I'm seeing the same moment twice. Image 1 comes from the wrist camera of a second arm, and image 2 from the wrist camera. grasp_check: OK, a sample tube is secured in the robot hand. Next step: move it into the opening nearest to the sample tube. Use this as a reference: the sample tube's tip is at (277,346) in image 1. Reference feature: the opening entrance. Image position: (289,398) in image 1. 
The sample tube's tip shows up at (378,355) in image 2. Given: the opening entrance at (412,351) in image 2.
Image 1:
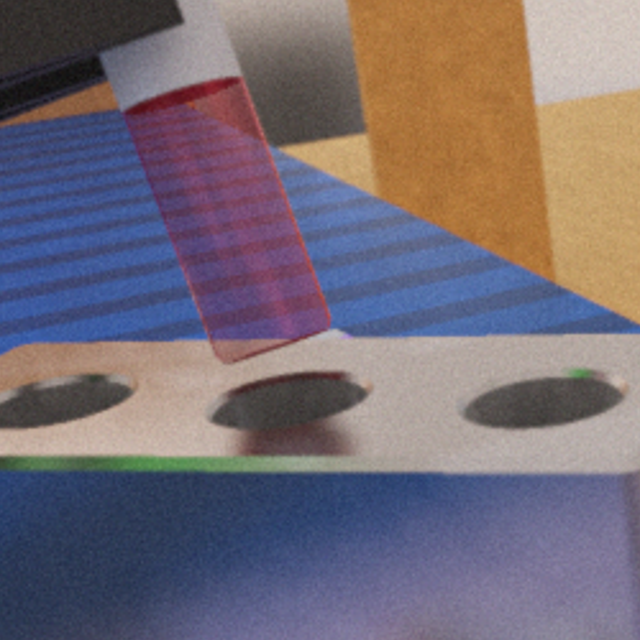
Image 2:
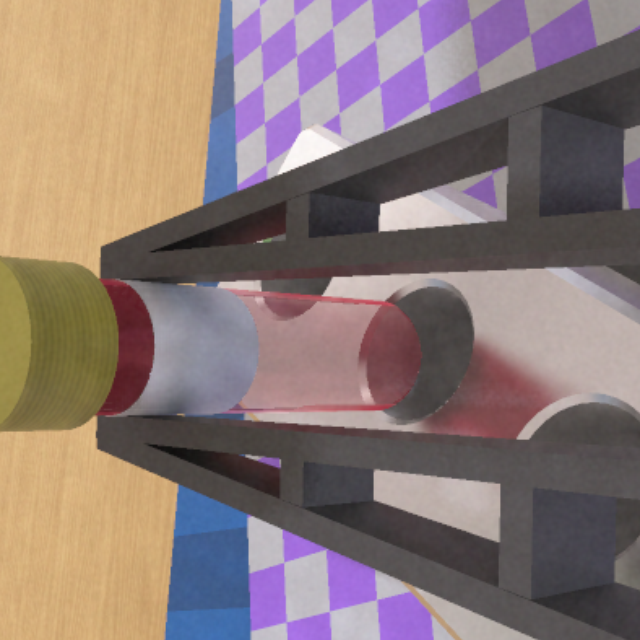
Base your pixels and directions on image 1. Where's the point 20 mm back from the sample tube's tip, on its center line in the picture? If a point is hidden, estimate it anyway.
(208,164)
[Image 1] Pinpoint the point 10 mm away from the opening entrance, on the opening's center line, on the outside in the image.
(272,308)
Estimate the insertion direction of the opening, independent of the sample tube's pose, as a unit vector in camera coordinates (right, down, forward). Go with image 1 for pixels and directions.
[0.09, 0.93, 0.36]
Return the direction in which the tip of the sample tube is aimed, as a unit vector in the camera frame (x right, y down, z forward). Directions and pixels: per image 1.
[0.31, 0.94, 0.17]
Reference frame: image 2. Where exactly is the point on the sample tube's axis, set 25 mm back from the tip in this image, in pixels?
(226,351)
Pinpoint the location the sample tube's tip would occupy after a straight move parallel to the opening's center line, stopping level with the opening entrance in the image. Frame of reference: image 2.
(411,367)
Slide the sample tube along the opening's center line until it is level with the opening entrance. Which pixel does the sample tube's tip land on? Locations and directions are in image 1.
(286,393)
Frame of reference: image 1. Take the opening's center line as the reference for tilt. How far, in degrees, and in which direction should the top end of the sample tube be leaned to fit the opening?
10° to the right
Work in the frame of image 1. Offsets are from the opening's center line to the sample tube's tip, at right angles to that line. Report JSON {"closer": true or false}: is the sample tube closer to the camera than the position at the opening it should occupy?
{"closer": false}
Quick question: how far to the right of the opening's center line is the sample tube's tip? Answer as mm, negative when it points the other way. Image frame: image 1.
-0.2
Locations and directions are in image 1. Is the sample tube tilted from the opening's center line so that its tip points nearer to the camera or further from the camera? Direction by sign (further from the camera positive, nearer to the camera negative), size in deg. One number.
-14
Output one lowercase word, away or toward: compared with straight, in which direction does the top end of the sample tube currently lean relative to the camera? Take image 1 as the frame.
away
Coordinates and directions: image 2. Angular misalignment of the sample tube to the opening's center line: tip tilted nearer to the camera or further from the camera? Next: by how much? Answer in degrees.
13° further
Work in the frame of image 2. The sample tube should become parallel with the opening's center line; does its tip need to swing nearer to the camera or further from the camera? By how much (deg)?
13° nearer
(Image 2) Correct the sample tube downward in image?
No
